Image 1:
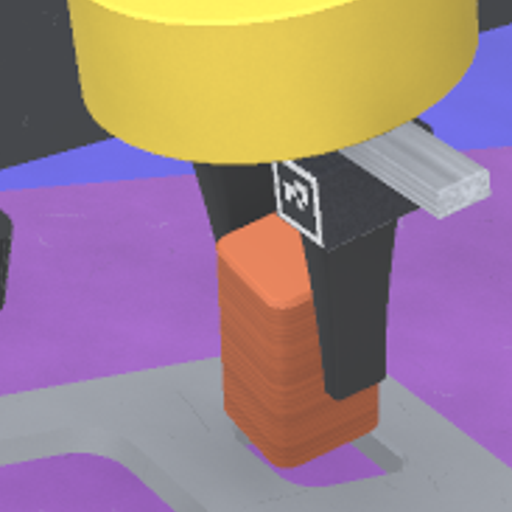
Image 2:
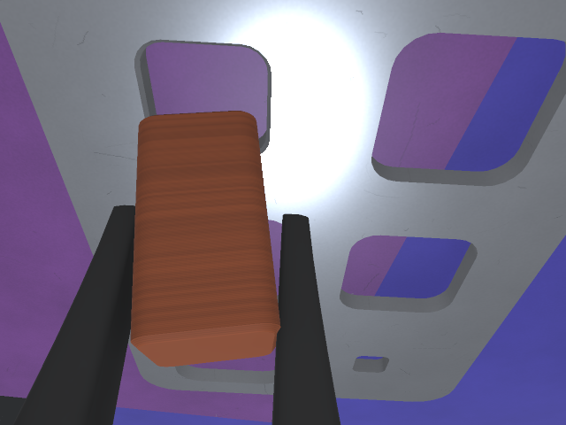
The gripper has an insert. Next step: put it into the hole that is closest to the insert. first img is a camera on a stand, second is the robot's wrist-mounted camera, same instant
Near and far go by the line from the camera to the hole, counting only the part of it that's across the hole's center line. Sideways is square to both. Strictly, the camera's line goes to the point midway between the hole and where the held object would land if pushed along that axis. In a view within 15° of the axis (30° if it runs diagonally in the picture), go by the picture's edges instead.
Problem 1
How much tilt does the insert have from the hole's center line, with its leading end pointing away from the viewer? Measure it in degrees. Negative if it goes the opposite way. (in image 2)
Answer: -14

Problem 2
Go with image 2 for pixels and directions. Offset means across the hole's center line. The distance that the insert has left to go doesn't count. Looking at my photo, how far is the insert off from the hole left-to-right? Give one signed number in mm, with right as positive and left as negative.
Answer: +1.7 mm

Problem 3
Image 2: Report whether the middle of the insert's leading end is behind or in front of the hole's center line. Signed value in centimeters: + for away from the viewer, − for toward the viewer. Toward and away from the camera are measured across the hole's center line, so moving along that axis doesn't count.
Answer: 0.58

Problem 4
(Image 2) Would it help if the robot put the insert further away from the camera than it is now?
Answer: No

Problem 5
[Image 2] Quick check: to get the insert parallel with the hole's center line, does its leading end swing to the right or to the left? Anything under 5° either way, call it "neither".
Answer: Right
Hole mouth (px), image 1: (319, 445)
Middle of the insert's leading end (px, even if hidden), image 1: (300, 417)
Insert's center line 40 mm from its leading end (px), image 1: (297, 278)
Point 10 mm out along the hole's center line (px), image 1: (326, 403)
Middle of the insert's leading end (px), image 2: (202, 145)
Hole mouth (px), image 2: (206, 105)
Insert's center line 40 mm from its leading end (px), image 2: (209, 309)
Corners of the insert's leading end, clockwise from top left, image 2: (141, 115), (250, 109), (251, 168), (161, 174)
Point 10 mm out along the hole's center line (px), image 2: (199, 128)
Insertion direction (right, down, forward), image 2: [0.03, -0.70, 0.71]
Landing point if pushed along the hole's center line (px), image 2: (207, 126)
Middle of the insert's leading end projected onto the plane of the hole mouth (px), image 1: (295, 449)

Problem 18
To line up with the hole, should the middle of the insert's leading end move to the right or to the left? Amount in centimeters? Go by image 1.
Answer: Right, 0.48 cm

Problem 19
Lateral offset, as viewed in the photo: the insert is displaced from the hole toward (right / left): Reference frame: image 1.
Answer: Left
